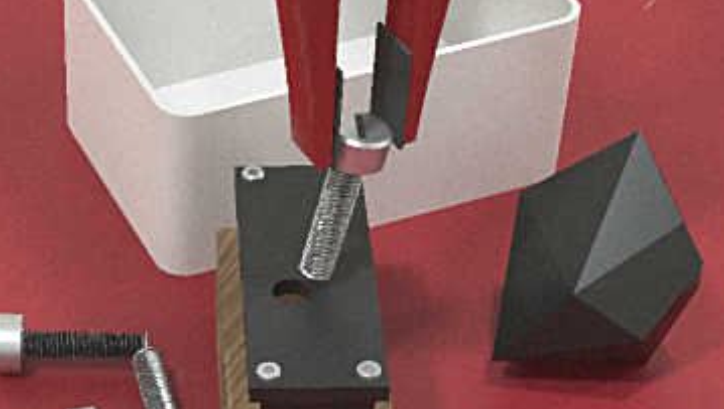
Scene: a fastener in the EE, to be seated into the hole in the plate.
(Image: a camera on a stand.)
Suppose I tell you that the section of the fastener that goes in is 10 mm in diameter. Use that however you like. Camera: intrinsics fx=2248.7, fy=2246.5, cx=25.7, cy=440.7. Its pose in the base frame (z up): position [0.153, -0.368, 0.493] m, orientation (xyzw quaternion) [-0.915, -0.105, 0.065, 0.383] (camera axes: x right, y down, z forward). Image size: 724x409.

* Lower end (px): (315, 271)
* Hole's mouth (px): (291, 291)
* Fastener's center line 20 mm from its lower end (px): (333, 214)
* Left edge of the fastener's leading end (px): (299, 267)
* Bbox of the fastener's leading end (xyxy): [299, 261, 331, 281]
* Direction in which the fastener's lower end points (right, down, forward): [-0.17, 0.76, 0.63]
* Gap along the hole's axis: 0.0050 m
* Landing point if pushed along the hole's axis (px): (314, 284)
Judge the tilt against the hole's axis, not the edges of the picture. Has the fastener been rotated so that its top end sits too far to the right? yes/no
yes
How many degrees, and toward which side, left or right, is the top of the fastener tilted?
11 degrees, right
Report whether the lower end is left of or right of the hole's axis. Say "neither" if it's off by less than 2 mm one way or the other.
Right
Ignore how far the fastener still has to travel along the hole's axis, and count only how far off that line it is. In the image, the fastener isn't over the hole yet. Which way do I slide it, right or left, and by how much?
Left, 6.5 mm
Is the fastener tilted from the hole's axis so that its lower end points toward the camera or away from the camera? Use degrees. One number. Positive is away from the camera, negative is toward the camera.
-6
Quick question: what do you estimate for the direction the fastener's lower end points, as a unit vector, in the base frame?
[-0.18, -0.12, -0.98]
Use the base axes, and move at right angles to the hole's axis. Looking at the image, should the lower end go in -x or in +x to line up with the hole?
-x
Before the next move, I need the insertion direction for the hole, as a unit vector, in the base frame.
[0.00, 0.00, -1.00]
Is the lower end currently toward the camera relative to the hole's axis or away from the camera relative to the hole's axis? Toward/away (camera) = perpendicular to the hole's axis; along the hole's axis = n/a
Away
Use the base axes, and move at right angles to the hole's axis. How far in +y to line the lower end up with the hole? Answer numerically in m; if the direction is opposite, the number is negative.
-0.0044
